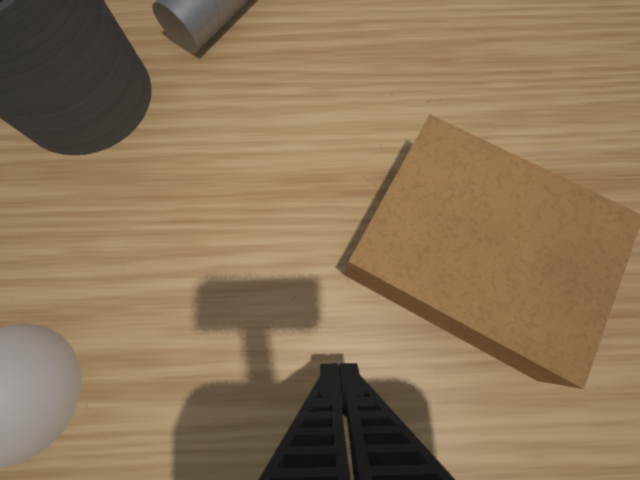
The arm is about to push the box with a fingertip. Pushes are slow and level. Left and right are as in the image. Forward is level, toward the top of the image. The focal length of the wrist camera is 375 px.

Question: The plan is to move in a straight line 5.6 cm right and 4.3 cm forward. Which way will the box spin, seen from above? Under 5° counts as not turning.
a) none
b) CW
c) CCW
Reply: a

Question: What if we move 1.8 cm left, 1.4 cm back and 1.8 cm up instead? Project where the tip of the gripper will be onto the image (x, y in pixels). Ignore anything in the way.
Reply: [297, 409]

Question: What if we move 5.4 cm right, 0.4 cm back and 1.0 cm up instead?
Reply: [465, 379]
